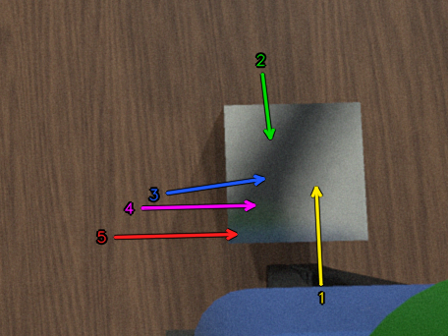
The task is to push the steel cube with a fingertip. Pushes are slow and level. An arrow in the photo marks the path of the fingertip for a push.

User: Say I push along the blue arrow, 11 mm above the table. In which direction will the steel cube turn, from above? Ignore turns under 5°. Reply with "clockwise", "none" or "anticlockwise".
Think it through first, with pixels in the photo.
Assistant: The push goes from [167, 193] to [263, 178].
In the photo, it goes mostly right.
The center of mass is at [281, 174]. Projected to the push's height, it's at [275, 176].
The push's line passes through the center of mass.
Pushing right, through the center of mass, slides it with almost no turn.
Answer: none
